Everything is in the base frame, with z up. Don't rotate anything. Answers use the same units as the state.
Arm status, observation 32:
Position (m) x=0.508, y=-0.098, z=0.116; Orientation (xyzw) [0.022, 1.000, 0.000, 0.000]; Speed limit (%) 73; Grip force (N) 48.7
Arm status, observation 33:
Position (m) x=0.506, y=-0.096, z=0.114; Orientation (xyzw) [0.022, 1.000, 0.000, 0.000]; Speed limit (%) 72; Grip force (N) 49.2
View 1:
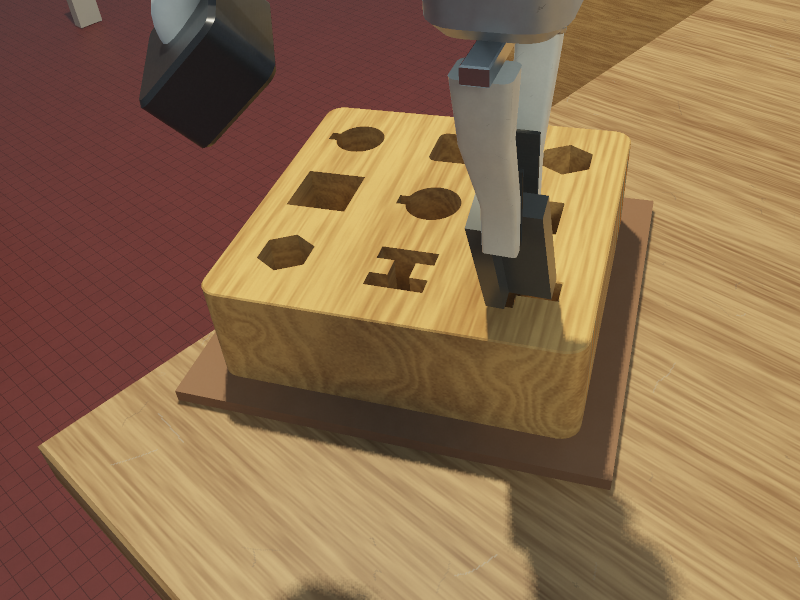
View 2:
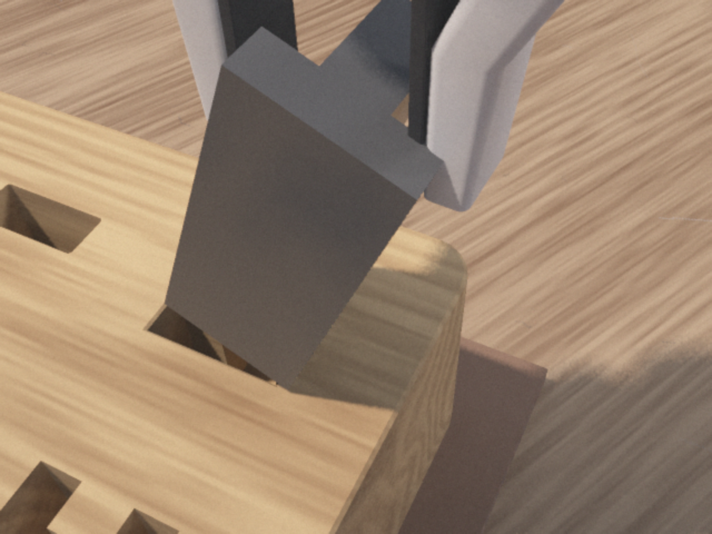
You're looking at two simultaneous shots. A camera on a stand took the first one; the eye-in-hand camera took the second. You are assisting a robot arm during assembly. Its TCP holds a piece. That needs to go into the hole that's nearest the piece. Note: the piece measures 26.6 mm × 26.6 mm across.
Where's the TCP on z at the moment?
0.114 m
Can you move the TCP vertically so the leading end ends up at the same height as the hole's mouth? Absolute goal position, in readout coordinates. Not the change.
x=0.506, y=-0.096, z=0.108
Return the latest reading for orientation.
[0.022, 1.000, 0.000, 0.000]
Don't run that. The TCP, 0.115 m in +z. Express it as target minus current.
x=0.000, y=0.000, z=0.115
